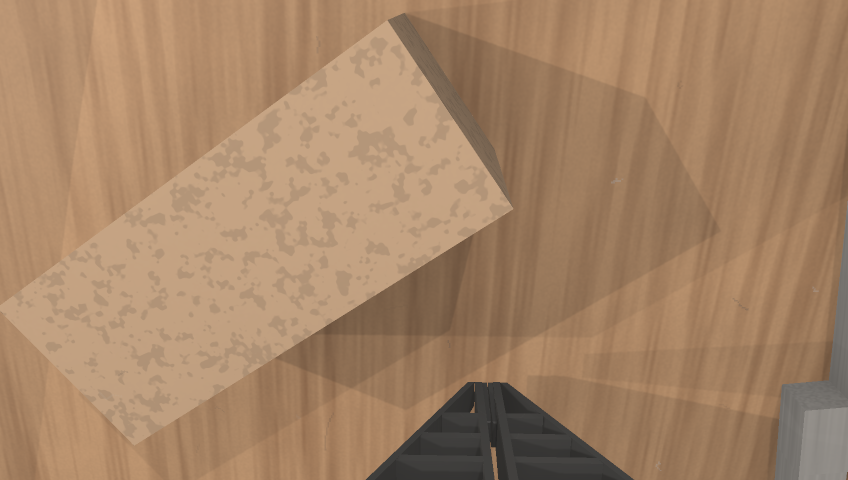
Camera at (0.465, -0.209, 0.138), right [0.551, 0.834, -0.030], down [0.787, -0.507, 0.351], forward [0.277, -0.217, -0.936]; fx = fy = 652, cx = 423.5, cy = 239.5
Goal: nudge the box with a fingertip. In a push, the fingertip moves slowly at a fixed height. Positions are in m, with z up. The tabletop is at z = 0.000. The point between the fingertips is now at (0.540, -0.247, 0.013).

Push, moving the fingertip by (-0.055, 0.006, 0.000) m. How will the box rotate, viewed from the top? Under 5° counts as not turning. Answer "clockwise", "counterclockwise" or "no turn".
counterclockwise
